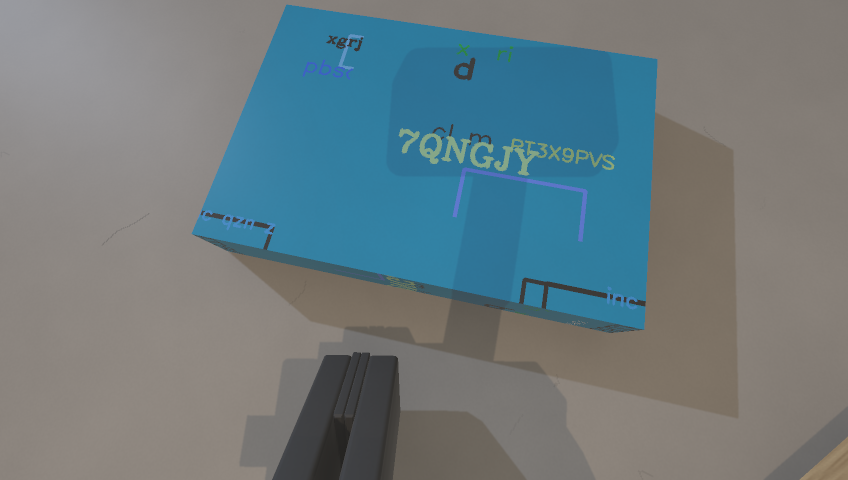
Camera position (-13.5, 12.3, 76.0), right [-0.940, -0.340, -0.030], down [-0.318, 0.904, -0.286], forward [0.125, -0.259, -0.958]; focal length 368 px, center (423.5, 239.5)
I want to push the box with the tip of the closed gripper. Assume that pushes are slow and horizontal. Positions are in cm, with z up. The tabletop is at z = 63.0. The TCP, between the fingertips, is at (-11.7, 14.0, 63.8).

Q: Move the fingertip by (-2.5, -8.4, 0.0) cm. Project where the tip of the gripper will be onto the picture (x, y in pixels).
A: (515, 174)

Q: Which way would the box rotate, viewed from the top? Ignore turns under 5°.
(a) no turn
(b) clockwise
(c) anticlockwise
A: c

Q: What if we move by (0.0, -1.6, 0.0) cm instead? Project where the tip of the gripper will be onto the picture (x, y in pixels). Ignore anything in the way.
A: (382, 332)
